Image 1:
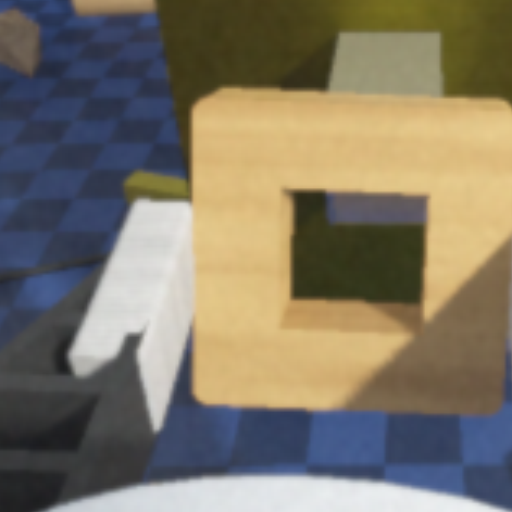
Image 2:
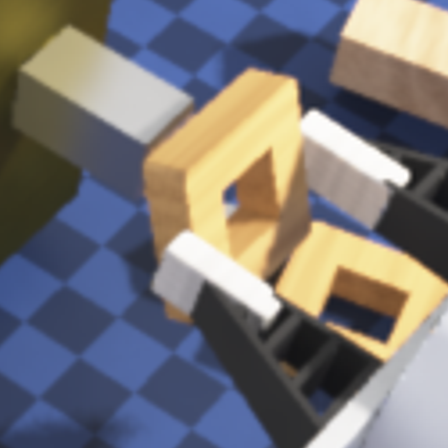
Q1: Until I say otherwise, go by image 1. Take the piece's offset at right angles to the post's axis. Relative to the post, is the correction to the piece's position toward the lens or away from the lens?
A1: Toward the lens
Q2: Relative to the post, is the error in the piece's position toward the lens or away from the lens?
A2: Away from the lens
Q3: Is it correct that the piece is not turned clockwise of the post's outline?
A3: No
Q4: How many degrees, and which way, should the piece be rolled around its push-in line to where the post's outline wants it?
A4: 2.9° counterclockwise.
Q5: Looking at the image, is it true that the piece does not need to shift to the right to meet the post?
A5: No
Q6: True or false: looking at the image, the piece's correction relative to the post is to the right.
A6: True
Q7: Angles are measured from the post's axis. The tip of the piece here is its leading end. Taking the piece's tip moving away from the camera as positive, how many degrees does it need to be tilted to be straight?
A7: -20.8°
